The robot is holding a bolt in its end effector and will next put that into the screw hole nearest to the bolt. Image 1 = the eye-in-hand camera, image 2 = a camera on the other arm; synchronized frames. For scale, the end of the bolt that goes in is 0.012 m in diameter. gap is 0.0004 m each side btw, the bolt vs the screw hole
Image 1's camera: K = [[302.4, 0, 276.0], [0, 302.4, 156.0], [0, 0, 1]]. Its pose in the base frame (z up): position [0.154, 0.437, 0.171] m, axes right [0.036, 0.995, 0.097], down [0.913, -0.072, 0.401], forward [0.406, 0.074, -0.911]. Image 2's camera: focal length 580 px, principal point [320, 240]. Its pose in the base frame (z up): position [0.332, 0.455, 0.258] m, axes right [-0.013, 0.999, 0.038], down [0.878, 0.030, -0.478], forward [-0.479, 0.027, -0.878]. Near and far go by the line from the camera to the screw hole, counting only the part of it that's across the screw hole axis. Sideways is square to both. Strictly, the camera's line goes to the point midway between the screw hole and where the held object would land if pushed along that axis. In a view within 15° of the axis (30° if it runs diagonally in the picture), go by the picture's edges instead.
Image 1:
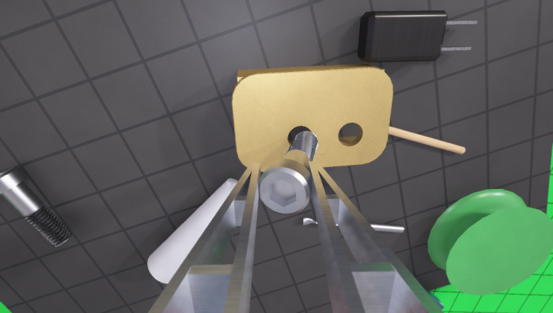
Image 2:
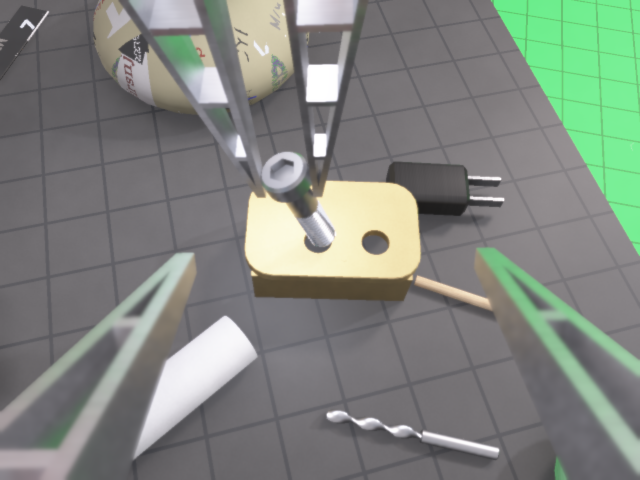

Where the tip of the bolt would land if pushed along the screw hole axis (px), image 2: [322, 241]
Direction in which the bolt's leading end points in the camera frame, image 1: [0.25, -0.39, 0.89]
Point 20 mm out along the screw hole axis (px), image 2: [319, 217]
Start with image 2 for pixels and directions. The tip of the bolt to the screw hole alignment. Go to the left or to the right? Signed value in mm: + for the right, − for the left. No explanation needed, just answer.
-2.2
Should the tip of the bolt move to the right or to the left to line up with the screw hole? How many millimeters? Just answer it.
Left, 2.2 mm
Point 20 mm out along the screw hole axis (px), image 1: [307, 153]
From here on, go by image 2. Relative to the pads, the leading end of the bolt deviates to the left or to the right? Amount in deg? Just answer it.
Right, 14.4 degrees
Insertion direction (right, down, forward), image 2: [-0.04, 0.48, 0.88]
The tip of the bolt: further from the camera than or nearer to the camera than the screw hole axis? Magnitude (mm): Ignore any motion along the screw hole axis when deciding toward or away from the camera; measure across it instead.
Nearer, 0.2 mm
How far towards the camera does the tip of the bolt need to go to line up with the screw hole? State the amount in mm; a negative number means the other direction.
-0.2
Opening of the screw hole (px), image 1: [300, 138]
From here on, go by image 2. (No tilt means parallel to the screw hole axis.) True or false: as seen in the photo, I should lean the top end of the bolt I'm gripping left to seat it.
False
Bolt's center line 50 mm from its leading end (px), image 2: [282, 171]
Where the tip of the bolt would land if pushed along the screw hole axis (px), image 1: [304, 138]
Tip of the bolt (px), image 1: [306, 141]
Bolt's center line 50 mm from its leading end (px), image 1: [282, 192]
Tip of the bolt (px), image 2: [323, 235]
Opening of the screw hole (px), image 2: [318, 240]
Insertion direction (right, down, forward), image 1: [-0.10, -0.40, 0.91]
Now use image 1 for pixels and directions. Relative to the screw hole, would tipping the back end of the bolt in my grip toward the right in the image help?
Yes
